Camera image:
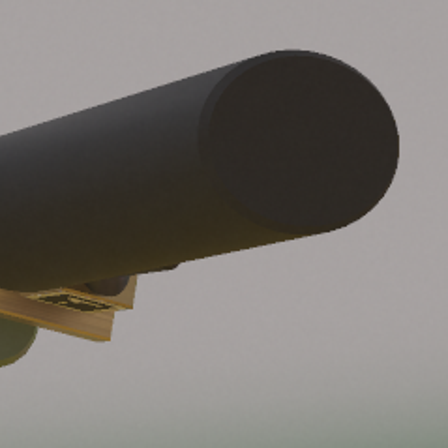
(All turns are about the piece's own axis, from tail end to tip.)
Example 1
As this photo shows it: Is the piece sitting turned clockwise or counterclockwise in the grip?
Counterclockwise
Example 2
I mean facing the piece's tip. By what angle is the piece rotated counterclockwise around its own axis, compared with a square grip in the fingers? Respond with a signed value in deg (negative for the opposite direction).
17
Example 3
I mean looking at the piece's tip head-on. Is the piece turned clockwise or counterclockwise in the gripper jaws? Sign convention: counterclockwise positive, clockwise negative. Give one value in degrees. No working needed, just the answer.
17
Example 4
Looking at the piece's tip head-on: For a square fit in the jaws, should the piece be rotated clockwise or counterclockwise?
Clockwise
